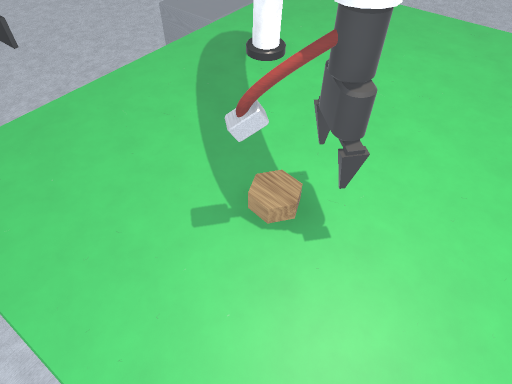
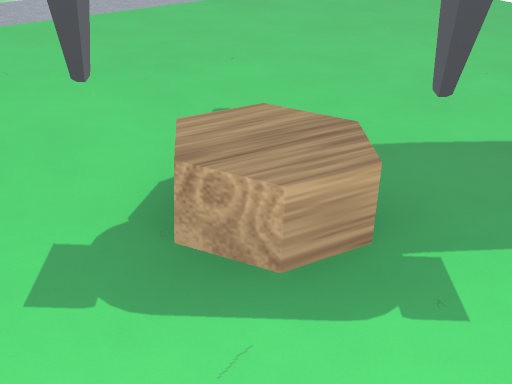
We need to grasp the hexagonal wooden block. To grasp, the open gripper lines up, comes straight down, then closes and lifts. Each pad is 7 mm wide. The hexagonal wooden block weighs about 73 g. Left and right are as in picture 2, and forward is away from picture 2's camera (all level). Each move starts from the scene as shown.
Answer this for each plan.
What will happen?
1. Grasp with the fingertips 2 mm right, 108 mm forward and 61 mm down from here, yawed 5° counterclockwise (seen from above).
It slips out as the fingers close.
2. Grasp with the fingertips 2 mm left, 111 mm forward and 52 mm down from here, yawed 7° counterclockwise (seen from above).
A finger catches its edge, and pushes it aside.
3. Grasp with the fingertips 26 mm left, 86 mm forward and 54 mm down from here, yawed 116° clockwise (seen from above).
It slips out as the fingers close.
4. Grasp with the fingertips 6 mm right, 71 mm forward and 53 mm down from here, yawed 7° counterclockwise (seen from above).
It's held firmly, and lifts cleanly.
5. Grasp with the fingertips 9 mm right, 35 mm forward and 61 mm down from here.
It slips out as the fingers close.
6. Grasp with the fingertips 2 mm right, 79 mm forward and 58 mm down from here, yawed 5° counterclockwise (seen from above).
It's held firmly, and lifts cleanly.
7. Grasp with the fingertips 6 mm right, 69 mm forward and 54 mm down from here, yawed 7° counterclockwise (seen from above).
It's held firmly, and lifts cleanly.
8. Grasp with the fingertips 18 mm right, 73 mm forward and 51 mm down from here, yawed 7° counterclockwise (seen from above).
A finger hits the hexagonal wooden block on the way in.
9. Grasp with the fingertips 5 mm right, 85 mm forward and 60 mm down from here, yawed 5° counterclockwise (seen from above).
It's held firmly, and lifts cleanly.
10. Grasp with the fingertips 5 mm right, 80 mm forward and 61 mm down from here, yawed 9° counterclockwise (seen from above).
It's held firmly, and lifts cleanly.
